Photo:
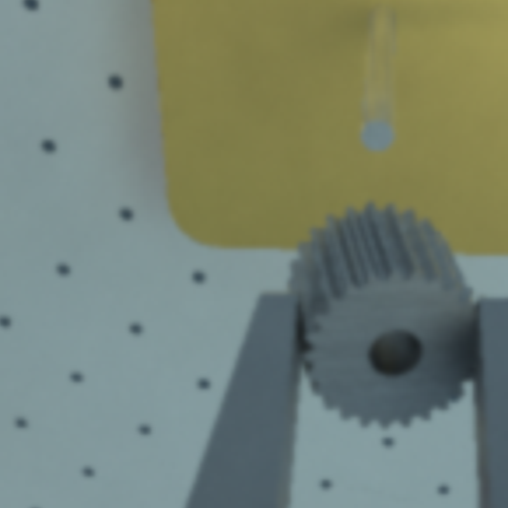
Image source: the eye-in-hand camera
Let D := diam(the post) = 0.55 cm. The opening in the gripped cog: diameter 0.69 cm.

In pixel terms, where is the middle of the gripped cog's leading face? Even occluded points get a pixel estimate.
(371, 279)
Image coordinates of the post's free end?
(377, 135)
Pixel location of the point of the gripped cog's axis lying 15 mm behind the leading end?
(389, 334)
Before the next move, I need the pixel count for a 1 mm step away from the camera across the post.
5.7
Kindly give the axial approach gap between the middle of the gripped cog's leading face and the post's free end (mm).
44 mm
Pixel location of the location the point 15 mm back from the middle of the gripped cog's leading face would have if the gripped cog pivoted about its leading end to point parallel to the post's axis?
(368, 333)
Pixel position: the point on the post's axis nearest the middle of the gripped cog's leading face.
(371, 254)
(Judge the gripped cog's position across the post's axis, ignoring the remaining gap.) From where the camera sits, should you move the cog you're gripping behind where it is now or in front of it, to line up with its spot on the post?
In front
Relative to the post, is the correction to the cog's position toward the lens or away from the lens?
Toward the lens
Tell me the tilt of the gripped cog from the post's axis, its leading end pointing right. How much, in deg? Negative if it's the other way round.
-10
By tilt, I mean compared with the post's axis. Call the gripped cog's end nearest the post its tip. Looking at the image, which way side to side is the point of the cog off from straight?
Left
